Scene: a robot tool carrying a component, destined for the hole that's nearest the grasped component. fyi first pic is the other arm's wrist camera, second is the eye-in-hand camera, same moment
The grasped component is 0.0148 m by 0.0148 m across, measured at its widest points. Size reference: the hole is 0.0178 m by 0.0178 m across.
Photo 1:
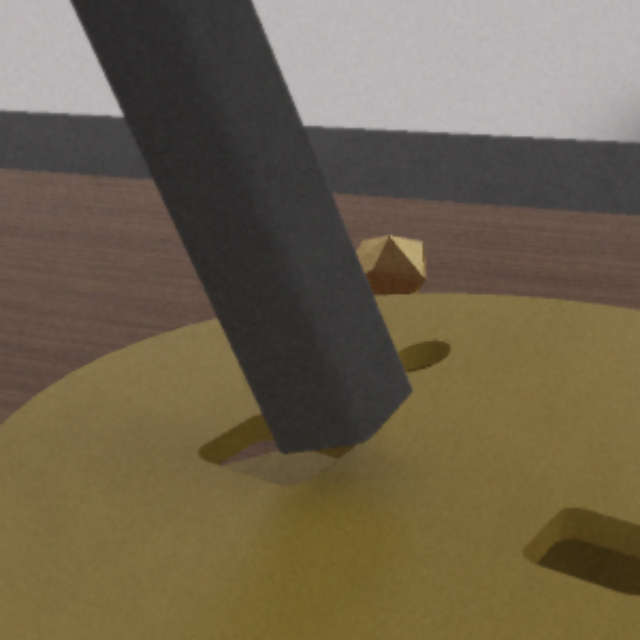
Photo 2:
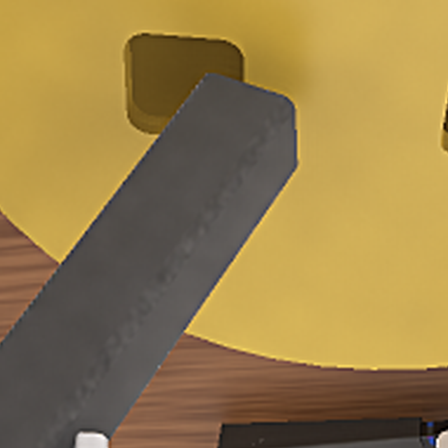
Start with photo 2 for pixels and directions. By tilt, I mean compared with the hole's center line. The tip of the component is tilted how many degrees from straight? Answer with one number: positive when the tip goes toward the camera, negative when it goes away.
+13°

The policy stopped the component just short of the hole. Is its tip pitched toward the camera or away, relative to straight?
Its tip is pitched toward the camera.

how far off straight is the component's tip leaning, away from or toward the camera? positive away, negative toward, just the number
-13°

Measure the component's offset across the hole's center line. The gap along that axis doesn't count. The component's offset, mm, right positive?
10.8 mm

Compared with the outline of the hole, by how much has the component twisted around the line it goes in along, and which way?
Anticlockwise, 3°.

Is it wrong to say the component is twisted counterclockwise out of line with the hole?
No

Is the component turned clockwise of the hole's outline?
No.

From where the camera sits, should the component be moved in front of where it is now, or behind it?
behind

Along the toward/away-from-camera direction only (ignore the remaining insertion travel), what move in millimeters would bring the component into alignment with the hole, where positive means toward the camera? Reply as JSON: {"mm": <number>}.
{"mm": -2.1}

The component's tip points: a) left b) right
b
